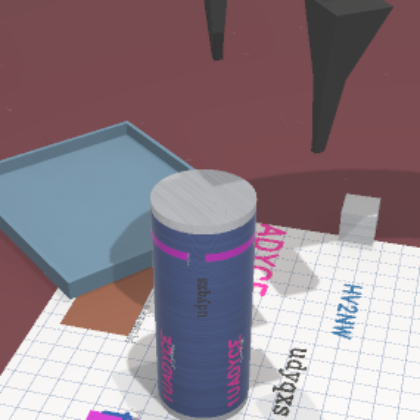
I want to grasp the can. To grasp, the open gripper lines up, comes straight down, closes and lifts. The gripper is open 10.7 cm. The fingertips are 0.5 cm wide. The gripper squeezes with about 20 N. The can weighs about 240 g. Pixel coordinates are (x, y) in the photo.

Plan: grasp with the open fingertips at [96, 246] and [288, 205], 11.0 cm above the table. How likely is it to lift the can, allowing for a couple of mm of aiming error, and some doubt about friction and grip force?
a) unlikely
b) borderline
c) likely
b
